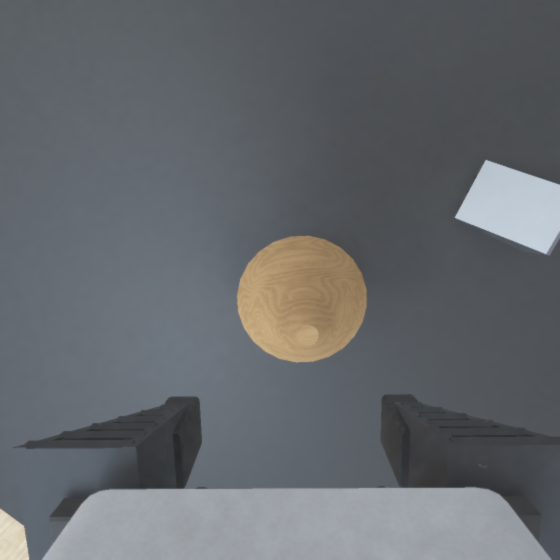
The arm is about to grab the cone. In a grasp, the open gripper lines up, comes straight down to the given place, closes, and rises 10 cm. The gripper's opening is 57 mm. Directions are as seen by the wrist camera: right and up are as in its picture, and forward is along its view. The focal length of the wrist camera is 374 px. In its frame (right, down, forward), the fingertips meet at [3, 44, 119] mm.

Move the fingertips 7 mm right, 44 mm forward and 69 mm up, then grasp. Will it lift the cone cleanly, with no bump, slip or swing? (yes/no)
no
